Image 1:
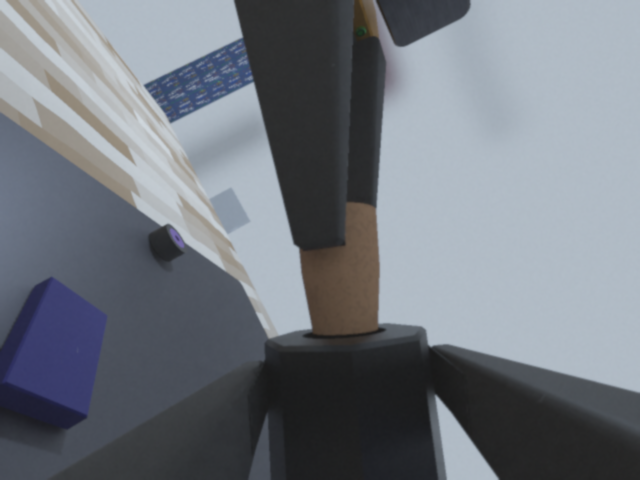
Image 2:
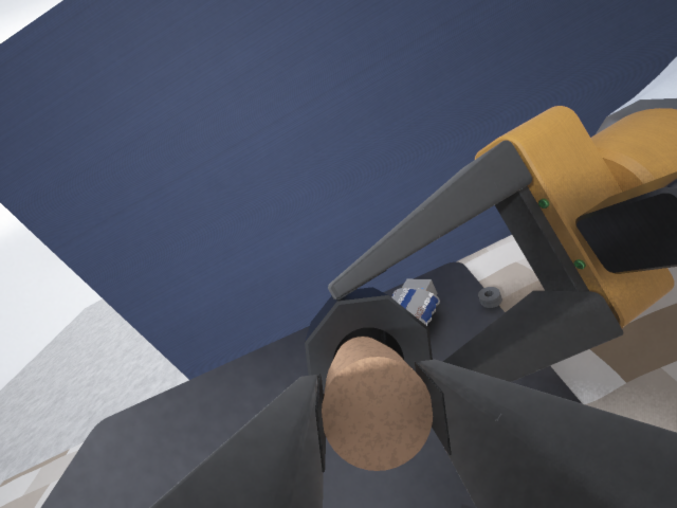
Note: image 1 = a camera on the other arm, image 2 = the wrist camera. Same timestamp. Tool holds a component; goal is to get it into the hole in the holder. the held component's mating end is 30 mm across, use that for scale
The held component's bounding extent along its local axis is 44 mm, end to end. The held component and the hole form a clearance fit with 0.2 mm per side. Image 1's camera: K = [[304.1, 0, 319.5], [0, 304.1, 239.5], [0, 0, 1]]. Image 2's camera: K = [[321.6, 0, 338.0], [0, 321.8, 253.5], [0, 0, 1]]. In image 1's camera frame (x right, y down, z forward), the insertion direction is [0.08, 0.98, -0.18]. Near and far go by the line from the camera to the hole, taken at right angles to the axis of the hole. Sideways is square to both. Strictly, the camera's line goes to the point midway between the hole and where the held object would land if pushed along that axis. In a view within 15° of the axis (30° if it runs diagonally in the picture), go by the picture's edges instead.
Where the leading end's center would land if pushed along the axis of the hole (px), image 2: (362, 365)

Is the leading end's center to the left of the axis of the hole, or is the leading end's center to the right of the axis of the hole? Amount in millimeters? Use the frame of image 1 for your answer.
0.5 mm right

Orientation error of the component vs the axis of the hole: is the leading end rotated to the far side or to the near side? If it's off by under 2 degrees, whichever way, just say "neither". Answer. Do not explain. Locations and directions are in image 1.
neither
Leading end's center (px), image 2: (362, 365)
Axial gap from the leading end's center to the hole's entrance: 0.3 mm

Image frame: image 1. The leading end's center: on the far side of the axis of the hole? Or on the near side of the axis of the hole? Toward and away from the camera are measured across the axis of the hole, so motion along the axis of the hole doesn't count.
Far side
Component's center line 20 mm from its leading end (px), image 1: (340, 275)
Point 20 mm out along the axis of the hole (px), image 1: (338, 276)
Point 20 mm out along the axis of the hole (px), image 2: (375, 380)
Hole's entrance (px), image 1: (343, 332)
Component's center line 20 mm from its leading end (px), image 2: (367, 382)
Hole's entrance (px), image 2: (368, 363)
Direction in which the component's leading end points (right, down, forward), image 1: [0.07, 0.98, -0.18]
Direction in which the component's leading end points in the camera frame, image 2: [-0.02, 0.04, 1.00]
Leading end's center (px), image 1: (345, 330)
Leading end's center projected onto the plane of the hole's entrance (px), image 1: (345, 331)

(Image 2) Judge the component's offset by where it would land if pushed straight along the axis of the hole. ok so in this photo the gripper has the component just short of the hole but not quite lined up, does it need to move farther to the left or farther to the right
farther to the right

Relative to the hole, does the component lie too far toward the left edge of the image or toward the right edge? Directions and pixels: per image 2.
It lies too far toward the left edge.
